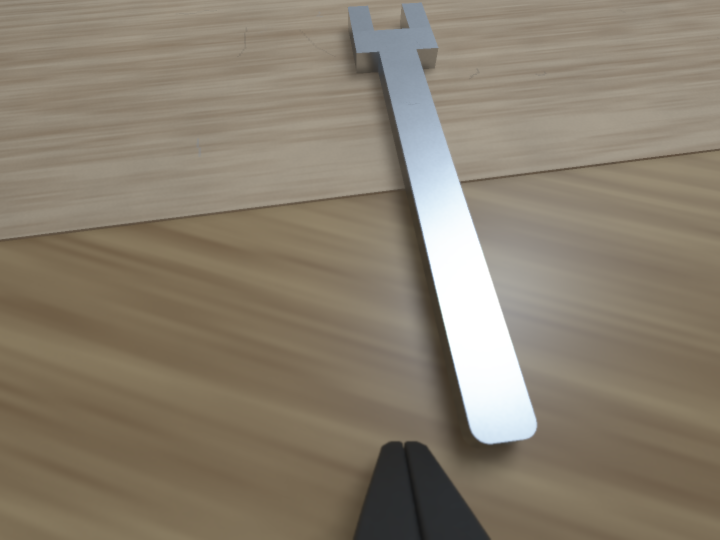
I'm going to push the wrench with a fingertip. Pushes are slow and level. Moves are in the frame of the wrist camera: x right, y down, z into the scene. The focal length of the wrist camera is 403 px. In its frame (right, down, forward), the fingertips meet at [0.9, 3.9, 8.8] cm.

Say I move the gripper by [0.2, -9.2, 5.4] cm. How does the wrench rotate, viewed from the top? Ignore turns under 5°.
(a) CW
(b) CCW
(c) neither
c
